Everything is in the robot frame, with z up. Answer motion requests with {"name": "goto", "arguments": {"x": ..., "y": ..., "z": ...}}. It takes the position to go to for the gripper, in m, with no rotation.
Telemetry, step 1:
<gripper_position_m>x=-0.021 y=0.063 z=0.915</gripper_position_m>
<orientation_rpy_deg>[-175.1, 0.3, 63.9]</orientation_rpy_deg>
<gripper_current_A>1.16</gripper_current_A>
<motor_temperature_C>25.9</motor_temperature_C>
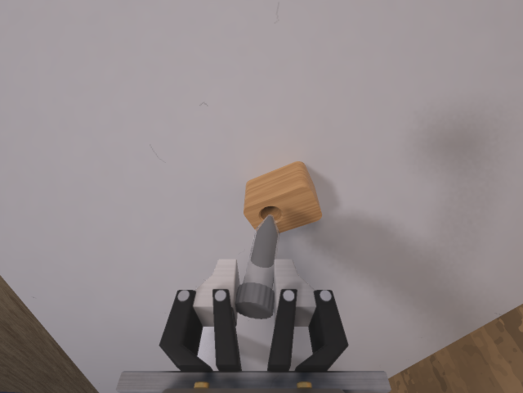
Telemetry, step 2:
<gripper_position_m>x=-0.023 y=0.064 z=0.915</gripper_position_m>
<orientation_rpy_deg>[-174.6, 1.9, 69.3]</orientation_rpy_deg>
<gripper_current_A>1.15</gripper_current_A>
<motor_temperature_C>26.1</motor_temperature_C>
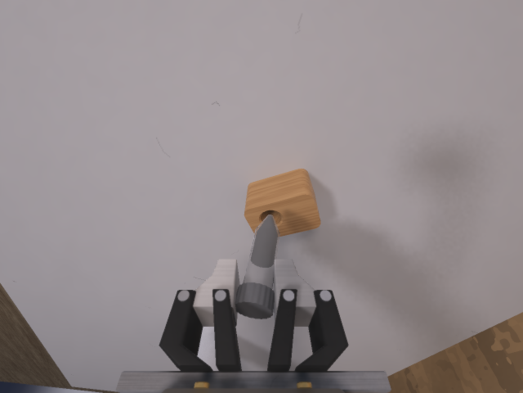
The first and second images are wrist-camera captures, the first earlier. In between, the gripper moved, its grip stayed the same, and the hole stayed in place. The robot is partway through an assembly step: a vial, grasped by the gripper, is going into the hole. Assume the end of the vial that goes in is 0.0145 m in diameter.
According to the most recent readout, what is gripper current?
1.15 A
